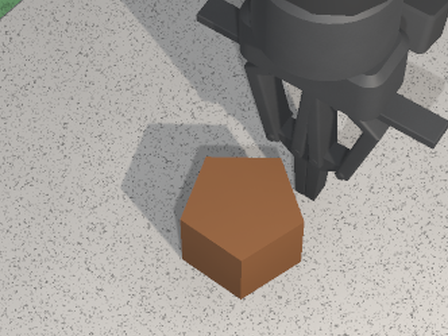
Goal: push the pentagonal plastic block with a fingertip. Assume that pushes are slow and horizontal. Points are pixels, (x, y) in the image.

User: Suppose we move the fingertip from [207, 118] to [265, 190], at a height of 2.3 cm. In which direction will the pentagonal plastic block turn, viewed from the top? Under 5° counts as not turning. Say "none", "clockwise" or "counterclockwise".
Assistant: clockwise
